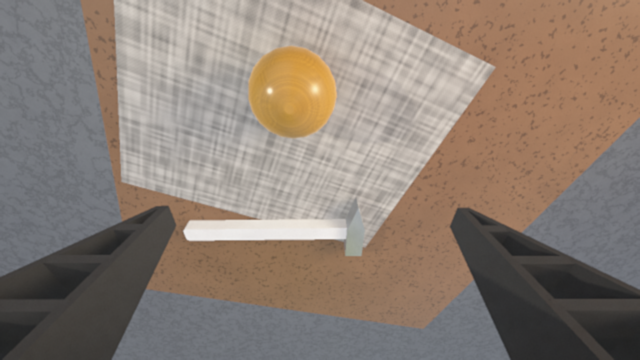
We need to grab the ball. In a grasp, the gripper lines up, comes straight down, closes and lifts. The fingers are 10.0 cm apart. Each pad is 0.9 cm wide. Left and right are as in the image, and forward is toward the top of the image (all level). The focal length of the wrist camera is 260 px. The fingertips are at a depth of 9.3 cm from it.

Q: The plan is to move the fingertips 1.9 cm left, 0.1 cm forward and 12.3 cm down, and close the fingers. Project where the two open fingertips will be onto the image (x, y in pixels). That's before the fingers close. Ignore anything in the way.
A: (222, 101) and (357, 103)

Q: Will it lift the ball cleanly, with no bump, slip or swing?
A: No.
